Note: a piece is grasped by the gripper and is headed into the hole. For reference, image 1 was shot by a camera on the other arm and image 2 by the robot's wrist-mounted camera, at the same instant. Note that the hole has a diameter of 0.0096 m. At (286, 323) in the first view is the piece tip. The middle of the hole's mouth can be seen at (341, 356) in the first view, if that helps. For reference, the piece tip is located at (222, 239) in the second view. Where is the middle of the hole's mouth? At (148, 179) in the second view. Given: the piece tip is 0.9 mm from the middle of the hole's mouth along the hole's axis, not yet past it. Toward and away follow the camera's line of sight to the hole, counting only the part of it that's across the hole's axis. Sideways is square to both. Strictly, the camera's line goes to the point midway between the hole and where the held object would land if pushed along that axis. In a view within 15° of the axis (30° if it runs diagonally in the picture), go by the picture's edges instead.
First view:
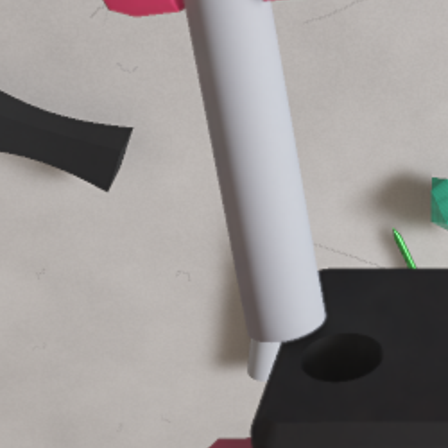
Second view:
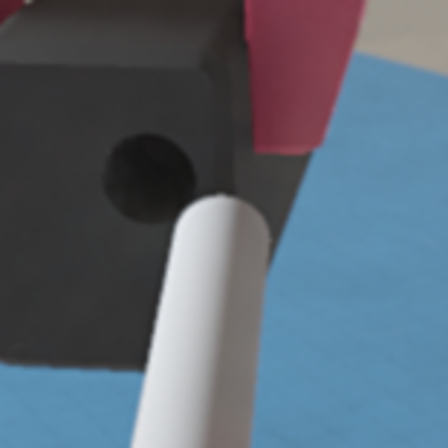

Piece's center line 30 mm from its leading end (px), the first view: (242, 83)
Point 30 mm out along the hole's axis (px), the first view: (326, 114)
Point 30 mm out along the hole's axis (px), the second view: (61, 320)
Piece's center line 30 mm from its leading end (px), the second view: (195, 427)
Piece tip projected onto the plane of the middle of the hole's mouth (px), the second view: (224, 235)
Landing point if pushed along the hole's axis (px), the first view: (287, 329)
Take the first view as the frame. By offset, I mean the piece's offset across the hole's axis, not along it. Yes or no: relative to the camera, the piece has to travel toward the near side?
Yes
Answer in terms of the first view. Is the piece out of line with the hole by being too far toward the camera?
No
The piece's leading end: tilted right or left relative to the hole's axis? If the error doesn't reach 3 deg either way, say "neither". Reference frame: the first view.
Right
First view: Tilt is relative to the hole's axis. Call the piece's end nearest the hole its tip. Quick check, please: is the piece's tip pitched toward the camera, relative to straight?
Yes
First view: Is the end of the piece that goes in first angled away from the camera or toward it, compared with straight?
toward
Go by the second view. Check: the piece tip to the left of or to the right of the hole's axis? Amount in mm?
Right, 9 mm
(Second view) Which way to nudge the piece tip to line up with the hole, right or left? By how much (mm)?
Left, 9 mm
